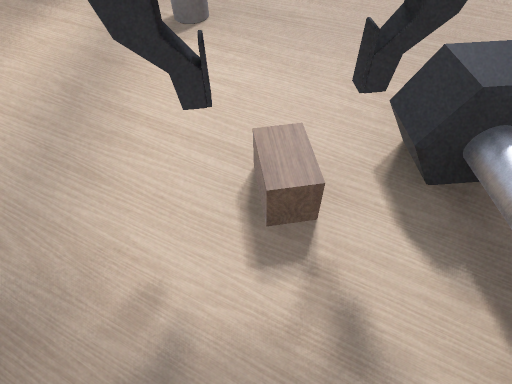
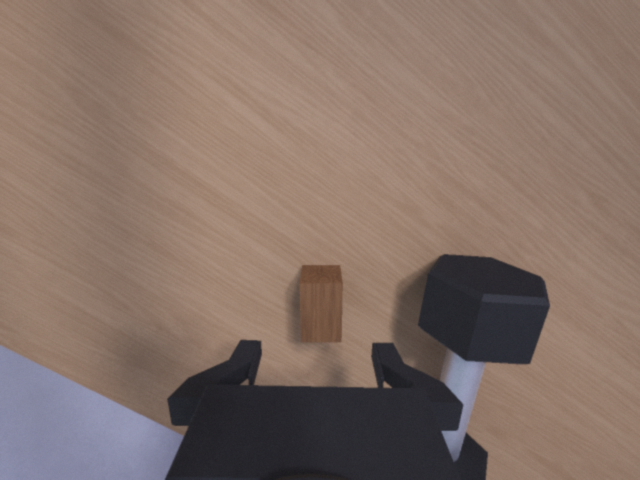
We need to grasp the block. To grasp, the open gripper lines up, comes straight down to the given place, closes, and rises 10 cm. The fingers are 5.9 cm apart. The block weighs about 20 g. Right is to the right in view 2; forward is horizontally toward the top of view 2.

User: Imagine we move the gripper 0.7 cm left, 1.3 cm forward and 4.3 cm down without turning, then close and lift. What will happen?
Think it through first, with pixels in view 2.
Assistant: Open fingertips: (260, 287) and (351, 289)
Their height above the table: 1.9 cm
Way in: clear.
The fingers overlap it by 0.9 cm from their tips.
Width at the pads: 2.7 cm
Once gripped, the pads press on it about 10° from head-on.
Weight: about 20 g
Center of mass: (321, 302), 1.3 cm horizontally from the middle of where it's gripped
The pads can hold that.
Answer: It's held firmly, and lifts cleanly.

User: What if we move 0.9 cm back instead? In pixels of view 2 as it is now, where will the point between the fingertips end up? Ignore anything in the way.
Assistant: (316, 362)

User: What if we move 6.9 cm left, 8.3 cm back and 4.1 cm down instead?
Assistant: (224, 406)

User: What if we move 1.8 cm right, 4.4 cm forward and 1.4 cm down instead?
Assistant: (350, 261)

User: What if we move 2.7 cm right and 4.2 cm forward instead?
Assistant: (370, 276)
